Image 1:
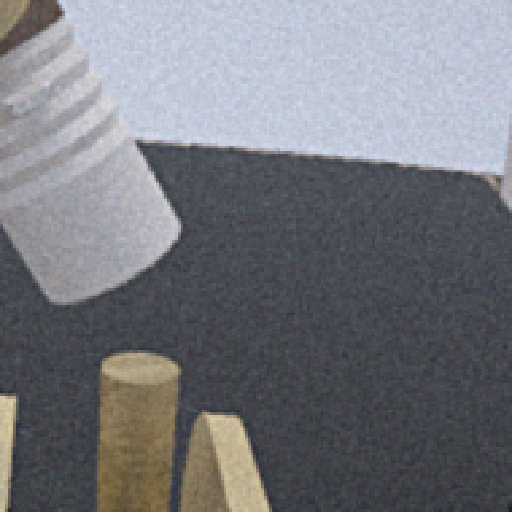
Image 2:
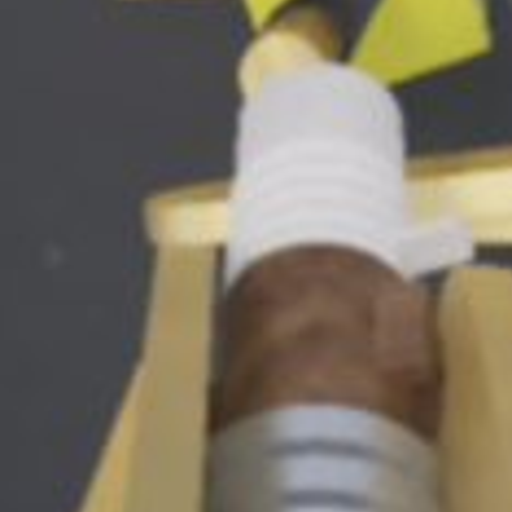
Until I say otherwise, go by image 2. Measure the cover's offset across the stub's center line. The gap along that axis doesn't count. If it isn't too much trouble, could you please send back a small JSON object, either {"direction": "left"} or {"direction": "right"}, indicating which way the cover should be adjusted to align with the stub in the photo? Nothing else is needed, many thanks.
{"direction": "left"}

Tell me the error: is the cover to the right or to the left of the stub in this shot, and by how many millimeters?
To the right, 4.8 millimeters

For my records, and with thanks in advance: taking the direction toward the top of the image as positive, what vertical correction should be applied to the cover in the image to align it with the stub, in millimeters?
+2.7 mm

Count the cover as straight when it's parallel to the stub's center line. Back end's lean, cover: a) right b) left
a

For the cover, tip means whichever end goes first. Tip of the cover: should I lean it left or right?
Right.

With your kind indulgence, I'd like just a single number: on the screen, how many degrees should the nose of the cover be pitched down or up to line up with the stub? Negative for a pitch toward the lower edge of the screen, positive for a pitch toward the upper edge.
-30.1°

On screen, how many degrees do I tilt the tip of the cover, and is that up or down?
30.1°, down

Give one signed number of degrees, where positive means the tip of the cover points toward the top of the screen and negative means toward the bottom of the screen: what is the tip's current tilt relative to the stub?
30.1
